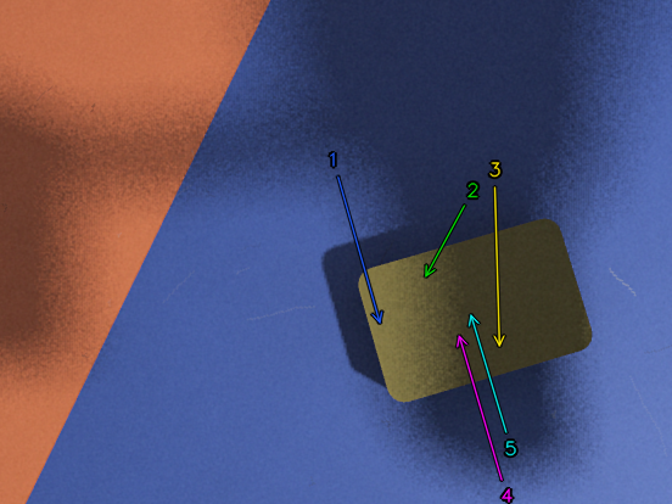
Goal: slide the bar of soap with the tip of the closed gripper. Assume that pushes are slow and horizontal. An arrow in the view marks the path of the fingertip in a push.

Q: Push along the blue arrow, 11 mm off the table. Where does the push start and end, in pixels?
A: From (338, 176) to (379, 322)

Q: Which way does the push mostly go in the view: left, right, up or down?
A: down

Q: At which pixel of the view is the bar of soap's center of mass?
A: (471, 309)

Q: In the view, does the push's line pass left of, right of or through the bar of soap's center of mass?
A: Left of it

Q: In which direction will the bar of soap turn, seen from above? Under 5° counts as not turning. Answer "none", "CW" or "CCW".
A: CCW
